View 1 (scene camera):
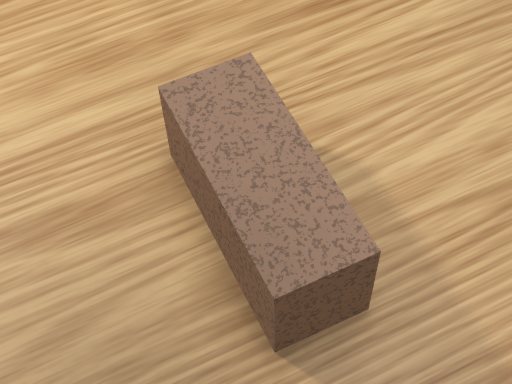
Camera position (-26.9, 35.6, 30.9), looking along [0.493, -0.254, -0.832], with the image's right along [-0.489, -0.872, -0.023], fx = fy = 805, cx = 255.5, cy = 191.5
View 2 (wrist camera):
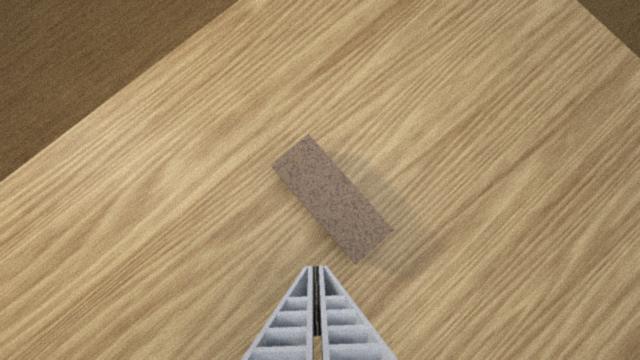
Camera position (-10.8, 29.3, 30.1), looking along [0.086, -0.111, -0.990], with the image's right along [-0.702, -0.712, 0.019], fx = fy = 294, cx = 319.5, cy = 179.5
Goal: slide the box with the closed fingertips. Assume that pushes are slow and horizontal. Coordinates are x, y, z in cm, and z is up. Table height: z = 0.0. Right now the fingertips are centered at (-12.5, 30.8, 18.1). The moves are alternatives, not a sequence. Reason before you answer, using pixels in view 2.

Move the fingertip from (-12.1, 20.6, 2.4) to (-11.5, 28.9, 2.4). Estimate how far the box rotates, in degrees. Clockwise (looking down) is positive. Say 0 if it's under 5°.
Center of mass: (329, 199)
Path: (387, 166) to (322, 223)
Looking along the push, its line passes 1.2 cm left of the center of mass.
Pushing on the left turns it clockwise.
Answer: 53

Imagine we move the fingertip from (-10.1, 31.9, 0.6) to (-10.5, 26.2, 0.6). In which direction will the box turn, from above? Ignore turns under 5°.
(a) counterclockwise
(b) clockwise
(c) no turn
Center of mass: (329, 199)
Path: (290, 234) to (333, 196)
The line of the push goes through the center of mass.
That leaves almost no lever to turn it.
Answer: c

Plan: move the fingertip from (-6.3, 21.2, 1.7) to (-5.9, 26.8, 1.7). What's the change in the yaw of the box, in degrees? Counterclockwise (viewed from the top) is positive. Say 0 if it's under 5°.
Center of mass: (329, 199)
Path: (339, 131) to (296, 167)
Looking along the push, its line passes 4.5 cm right of the center of mass.
Pushing on the right turns it counterclockwise.
Answer: 41

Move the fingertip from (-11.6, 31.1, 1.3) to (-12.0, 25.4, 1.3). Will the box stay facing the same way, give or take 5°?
Center of mass: (329, 199)
Path: (306, 240) to (351, 201)
Looking along the push, its line passes 1.5 cm right of the center of mass.
Pushing on the right turns it counterclockwise.
Answer: No

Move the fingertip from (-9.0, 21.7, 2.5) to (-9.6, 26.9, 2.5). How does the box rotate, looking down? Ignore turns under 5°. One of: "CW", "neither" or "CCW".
Center of mass: (329, 199)
Path: (357, 151) to (323, 194)
Looking along the push, its line passes 0.8 cm right of the center of mass.
Pushing on the right turns it counterclockwise.
Answer: CCW

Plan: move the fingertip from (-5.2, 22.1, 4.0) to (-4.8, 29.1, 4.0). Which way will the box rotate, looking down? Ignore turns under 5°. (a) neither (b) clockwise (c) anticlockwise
Center of mass: (329, 199)
Path: (326, 122) to (268, 171)
Looking along the push, its line passes 5.5 cm right of the center of mass.
Pushing on the right turns it counterclockwise.
Answer: c
